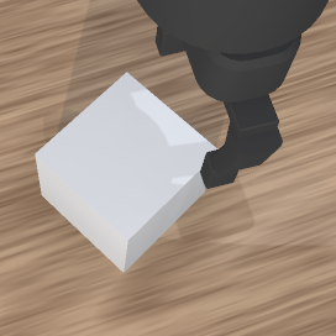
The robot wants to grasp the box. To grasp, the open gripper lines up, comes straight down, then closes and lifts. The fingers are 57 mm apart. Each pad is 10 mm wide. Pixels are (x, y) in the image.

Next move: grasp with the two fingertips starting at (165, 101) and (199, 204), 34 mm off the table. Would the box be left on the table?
Yes
